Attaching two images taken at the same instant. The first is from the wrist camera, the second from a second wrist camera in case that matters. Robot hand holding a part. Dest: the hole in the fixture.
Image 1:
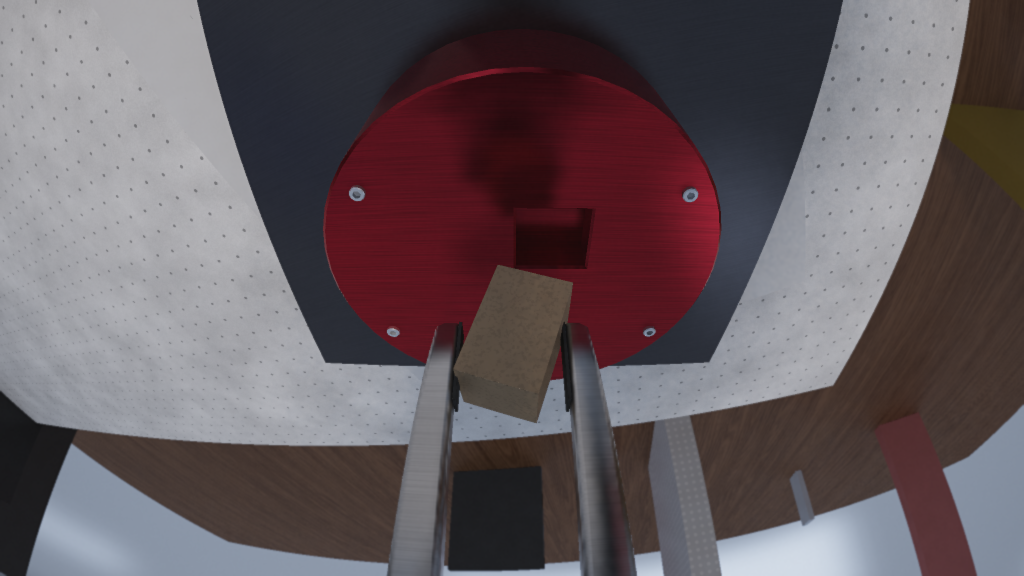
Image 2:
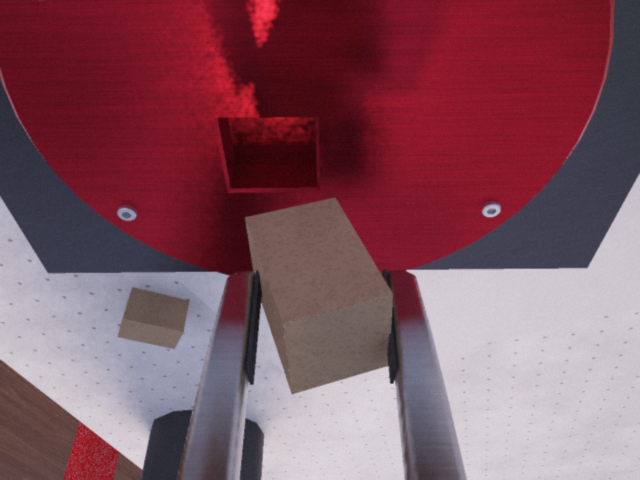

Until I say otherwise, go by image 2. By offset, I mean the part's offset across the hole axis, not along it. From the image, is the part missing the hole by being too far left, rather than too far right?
No

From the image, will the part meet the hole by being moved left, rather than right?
Yes

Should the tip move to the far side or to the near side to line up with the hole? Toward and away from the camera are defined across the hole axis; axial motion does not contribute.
Near side

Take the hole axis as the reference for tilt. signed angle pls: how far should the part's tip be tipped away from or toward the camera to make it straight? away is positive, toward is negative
-12°

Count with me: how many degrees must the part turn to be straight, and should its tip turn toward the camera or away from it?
12 degrees, toward the camera.
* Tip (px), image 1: [534, 295]
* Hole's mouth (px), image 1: [552, 240]
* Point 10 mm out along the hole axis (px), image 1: [555, 264]
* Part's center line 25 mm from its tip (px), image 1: [500, 390]
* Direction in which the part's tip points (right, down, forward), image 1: [0.31, -0.78, 0.55]
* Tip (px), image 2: [294, 243]
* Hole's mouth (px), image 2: [270, 157]
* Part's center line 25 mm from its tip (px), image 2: [336, 337]
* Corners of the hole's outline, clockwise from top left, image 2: [217, 120], [315, 119], [317, 189], [230, 190]
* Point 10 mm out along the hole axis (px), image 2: [267, 189]
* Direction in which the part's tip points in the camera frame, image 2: [-0.31, -0.58, 0.75]
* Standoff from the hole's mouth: 23.0 mm
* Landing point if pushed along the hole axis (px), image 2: [297, 162]
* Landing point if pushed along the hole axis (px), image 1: [531, 234]

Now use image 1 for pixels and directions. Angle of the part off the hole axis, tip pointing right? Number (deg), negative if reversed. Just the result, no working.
19

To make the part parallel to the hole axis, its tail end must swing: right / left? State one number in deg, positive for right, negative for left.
19
